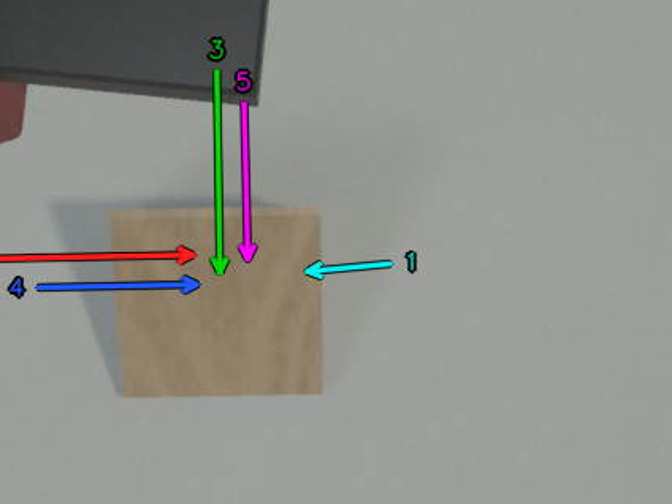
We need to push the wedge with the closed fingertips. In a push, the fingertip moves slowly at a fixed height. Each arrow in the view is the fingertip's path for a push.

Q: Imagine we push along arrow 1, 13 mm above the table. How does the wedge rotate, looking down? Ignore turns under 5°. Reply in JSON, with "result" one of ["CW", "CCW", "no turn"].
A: {"result": "no turn"}
